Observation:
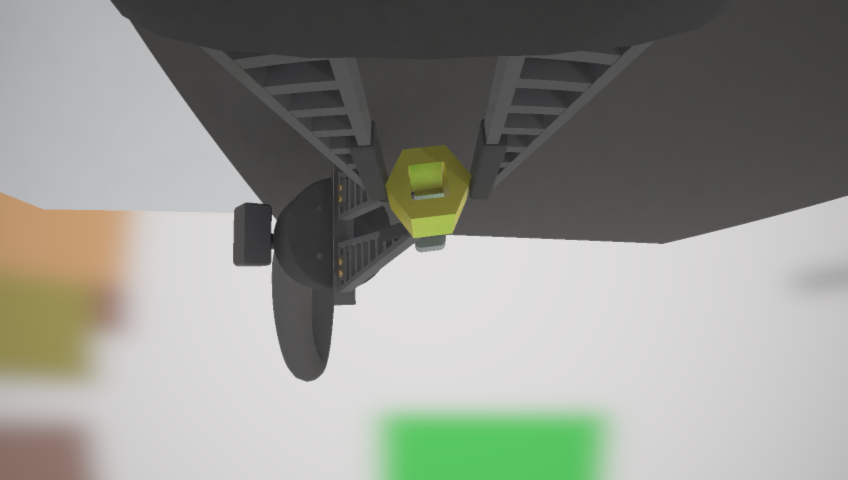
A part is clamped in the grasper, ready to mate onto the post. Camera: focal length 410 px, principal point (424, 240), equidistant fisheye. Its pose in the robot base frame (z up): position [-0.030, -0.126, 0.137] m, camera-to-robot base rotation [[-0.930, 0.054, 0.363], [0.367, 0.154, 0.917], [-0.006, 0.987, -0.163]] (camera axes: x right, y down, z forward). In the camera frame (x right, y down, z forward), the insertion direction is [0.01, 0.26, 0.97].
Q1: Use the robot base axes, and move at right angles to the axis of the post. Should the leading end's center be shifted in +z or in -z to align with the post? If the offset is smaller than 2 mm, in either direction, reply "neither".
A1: -z
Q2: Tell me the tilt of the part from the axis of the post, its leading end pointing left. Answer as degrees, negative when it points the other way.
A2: 0
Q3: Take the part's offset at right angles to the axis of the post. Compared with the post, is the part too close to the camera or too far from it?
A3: Too close
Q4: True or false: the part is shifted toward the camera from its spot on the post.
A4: True
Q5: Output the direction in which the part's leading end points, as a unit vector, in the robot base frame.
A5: [0.35, 0.93, 0.10]
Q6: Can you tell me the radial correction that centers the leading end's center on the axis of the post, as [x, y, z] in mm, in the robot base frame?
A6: [0.5, 0.9, -10.6]
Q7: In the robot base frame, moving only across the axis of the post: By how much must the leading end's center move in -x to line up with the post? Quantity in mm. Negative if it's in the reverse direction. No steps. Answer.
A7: -0.5
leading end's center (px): (428, 204)
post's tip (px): (428, 180)
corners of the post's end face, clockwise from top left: (411, 168), (441, 164), (446, 192), (414, 196)
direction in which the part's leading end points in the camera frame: [0.01, 0.26, 0.97]
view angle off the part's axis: 20 degrees
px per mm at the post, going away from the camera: 2.3
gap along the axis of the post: 0.2 mm
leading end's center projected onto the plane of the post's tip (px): (428, 204)
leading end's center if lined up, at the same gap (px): (428, 180)
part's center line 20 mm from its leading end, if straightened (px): (428, 185)
